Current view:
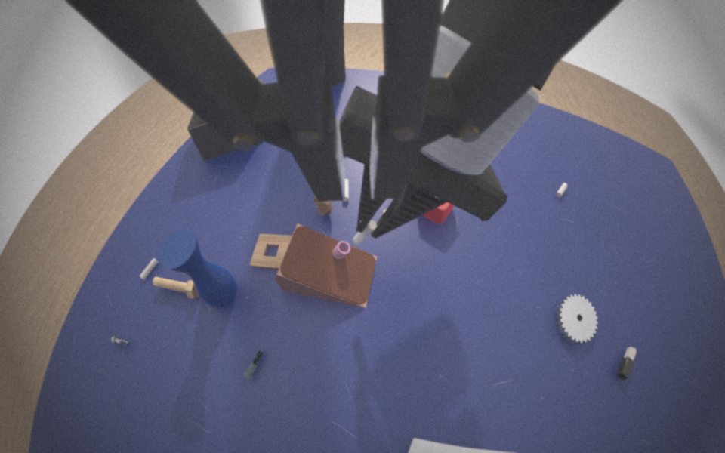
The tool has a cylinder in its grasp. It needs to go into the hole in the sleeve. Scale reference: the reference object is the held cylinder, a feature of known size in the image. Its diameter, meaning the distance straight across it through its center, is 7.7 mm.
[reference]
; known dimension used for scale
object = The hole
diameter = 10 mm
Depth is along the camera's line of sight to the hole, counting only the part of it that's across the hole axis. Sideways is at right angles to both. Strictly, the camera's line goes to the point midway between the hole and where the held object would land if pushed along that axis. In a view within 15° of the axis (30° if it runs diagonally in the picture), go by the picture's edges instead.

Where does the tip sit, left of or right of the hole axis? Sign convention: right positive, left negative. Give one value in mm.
5
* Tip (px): [357, 240]
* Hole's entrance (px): [343, 247]
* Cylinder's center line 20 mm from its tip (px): [366, 230]
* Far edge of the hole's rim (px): [346, 243]
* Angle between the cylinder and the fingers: 13°
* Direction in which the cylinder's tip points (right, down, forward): [-0.41, 0.44, 0.80]
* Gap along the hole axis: 20 mm
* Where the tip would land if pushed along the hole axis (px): [349, 249]
